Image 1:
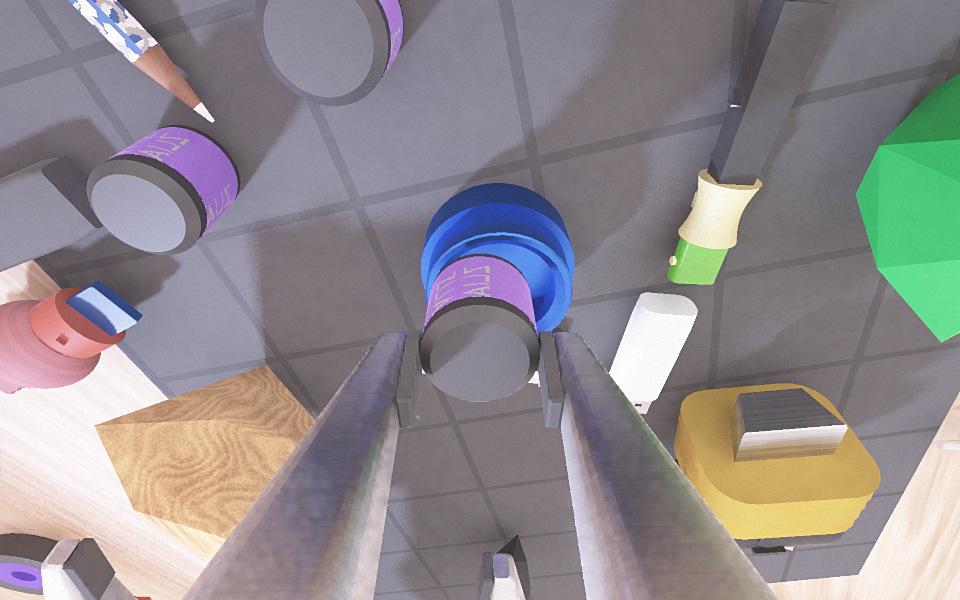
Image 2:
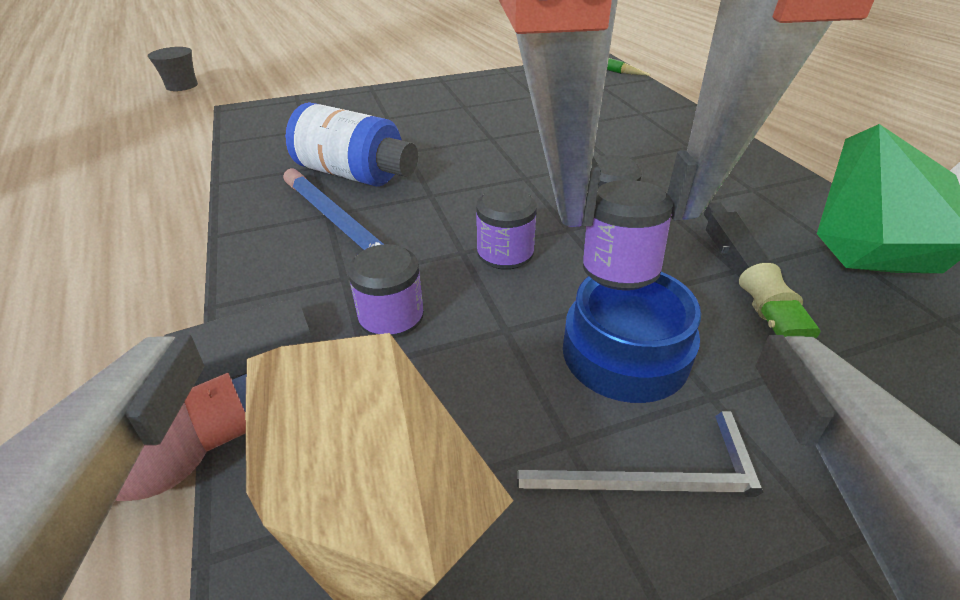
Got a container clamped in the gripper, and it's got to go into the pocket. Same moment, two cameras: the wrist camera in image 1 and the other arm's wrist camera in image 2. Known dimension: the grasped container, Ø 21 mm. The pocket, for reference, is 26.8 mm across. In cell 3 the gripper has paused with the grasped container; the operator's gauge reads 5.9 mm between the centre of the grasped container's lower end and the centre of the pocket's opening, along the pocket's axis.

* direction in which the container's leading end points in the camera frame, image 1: [0.01, -0.50, 0.87]
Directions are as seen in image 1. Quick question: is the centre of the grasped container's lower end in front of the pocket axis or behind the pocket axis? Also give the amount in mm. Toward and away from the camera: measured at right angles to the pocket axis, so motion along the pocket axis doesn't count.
in front, 5.7 mm
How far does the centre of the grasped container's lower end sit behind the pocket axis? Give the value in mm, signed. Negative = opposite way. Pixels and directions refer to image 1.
-5.7
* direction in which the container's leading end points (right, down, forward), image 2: [0.03, 0.83, 0.56]
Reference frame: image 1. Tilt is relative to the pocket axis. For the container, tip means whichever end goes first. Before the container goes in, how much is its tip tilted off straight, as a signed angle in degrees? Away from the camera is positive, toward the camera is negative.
+8°
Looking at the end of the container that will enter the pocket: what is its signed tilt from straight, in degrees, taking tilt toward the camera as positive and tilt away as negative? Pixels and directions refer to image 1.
-8°
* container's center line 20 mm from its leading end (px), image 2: (629, 207)
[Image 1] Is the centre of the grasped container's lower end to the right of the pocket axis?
no
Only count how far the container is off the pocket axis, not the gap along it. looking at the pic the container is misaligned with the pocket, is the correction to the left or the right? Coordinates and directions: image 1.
to the right
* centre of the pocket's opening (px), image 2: (637, 301)
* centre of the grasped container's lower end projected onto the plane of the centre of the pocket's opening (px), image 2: (617, 290)
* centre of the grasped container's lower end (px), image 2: (620, 273)
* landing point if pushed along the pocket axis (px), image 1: (480, 278)
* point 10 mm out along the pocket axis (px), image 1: (500, 326)
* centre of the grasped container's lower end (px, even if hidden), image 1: (480, 294)
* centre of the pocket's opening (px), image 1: (498, 297)
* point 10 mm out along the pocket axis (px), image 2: (644, 273)
